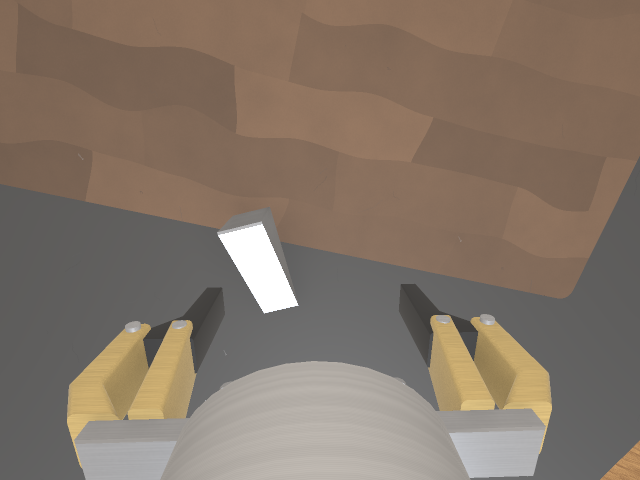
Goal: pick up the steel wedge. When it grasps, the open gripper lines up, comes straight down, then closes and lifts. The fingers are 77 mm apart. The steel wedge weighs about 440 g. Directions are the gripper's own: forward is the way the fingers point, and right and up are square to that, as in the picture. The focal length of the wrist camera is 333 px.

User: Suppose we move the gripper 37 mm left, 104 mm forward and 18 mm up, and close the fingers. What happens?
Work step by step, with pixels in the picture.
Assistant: Open fingertips: [205, 210] and [313, 209]
Their height above the table: 8 mm
Way in: clear.
The fingers overlap it by 36 mm from their tips.
Width at the pads: 29 mm
Once gripped, the pads press on it about 5° from head-on.
Weight: about 440 g
Center of mass: [259, 254], 28 mm horizontally from the middle of where it's gripped
The pads can hold that.
Answer: It's held firmly, and lifts cleanly.

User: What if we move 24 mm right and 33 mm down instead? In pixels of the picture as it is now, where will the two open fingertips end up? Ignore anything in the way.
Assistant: [281, 364] and [444, 360]

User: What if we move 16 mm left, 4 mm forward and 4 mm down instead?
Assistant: [190, 305] and [362, 301]

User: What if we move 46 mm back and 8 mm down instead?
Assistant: [189, 395] and [435, 388]

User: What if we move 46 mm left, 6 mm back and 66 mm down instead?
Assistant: [135, 434] and [298, 429]

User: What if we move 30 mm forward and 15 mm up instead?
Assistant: [235, 247] and [386, 244]

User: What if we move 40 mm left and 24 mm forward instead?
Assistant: [155, 279] and [309, 277]

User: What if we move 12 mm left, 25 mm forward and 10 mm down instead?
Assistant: [213, 296] and [362, 293]

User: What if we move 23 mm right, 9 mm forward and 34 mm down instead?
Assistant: [280, 355] and [435, 351]
